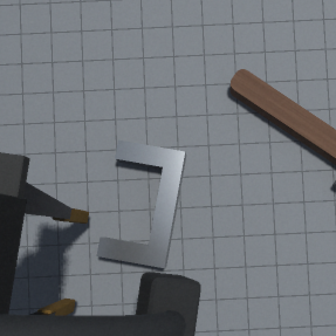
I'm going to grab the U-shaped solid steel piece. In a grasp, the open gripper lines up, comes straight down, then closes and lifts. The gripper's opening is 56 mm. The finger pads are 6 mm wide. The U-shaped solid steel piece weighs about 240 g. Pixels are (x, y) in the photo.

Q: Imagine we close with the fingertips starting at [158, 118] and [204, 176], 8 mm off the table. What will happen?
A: A finger catches its edge, and pushes it aside.
